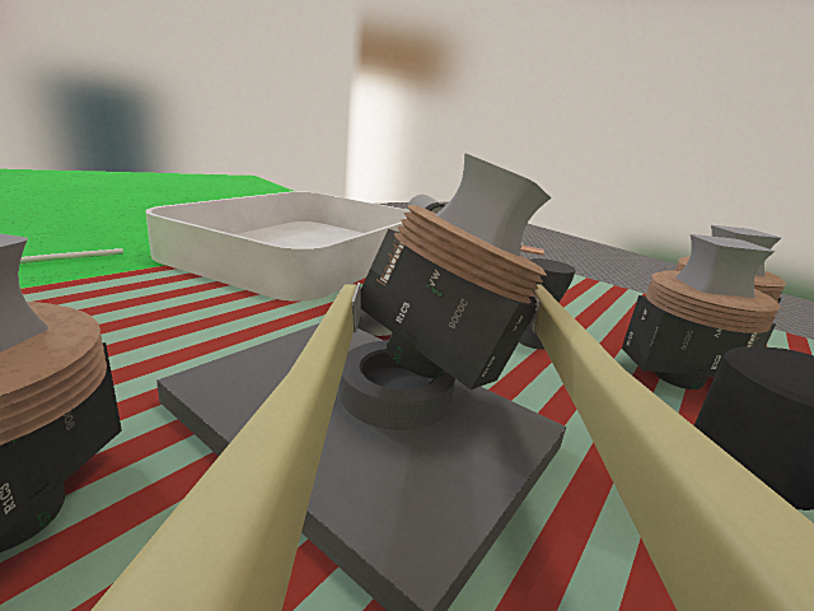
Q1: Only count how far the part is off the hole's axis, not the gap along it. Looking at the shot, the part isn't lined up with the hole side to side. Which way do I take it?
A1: Left
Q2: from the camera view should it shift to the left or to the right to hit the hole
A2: to the left
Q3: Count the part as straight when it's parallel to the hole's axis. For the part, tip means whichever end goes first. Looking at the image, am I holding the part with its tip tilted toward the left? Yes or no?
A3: Yes
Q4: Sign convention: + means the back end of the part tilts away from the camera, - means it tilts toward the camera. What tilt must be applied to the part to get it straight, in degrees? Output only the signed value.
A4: -7
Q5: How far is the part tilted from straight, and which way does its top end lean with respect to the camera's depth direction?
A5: 7 degrees, top end away from the camera
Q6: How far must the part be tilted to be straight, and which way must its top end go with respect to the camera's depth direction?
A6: 7 degrees, top end toward the camera
